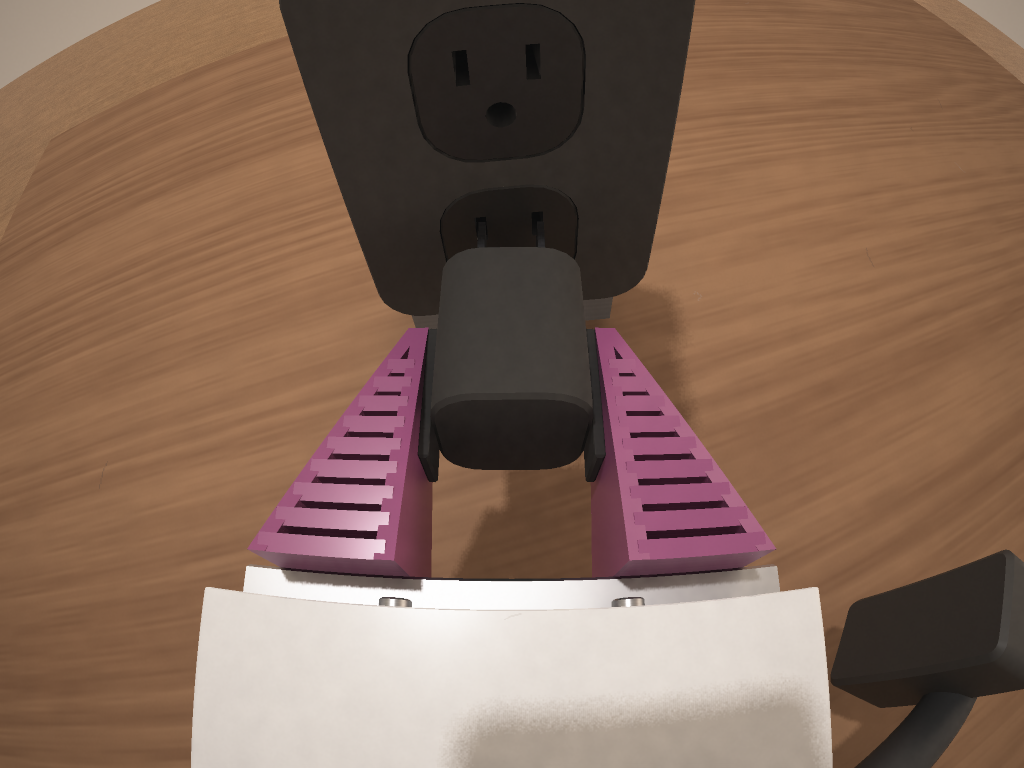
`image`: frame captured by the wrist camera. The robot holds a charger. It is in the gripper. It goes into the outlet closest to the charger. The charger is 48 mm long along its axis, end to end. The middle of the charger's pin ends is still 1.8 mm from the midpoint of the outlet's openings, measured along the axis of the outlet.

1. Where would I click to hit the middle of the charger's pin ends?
(511, 246)

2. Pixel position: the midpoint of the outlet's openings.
(510, 241)

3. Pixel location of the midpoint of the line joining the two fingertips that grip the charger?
(511, 346)

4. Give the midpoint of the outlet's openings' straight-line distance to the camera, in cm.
13.0 cm

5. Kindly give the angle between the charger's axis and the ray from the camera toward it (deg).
45.8

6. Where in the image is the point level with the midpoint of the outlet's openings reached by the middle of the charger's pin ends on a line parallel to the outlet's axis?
(510, 241)

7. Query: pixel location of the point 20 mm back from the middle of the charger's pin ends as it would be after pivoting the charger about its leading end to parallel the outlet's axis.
(519, 315)

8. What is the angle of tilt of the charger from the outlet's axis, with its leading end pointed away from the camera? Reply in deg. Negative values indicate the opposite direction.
0.4

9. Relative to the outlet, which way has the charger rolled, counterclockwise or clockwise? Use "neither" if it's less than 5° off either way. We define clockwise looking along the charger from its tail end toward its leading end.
neither

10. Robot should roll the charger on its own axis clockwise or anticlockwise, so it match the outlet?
anticlockwise

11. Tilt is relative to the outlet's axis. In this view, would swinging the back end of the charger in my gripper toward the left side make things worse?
Yes

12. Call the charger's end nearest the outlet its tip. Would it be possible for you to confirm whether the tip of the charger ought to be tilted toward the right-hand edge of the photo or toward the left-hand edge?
It ought to be tilted toward the left-hand edge.
